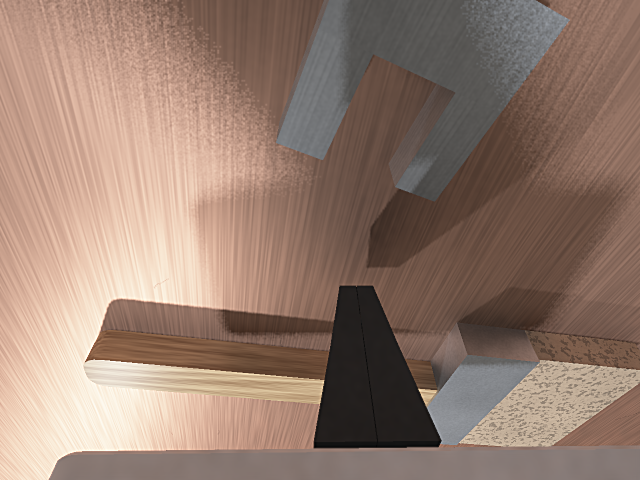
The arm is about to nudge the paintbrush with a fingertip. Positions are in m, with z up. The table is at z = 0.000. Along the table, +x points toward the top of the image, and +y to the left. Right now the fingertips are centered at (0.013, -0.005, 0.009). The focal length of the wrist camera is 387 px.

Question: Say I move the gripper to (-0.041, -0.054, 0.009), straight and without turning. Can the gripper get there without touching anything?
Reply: No
